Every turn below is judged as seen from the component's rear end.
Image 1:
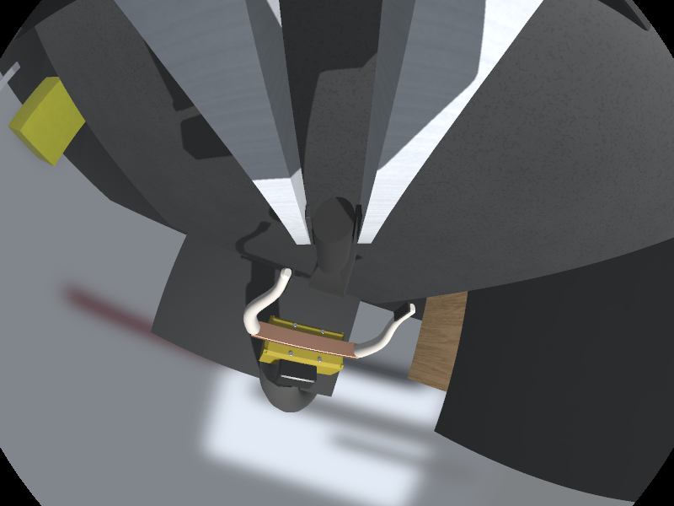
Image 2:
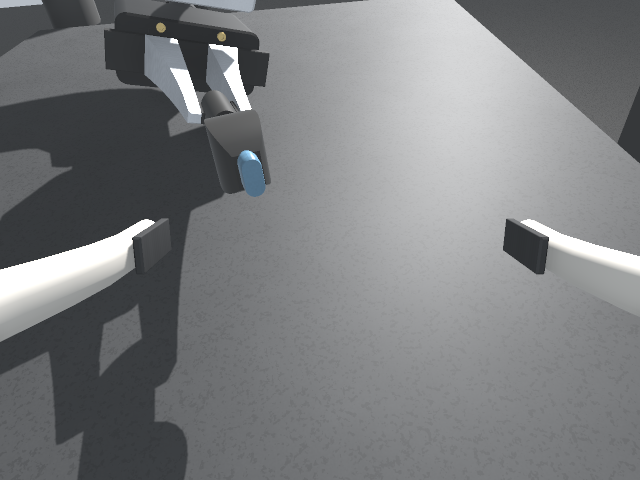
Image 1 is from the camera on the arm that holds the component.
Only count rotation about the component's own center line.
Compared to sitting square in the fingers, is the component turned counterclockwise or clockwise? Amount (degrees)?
Clockwise, 18 degrees
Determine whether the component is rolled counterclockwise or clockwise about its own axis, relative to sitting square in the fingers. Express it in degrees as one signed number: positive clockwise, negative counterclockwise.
18
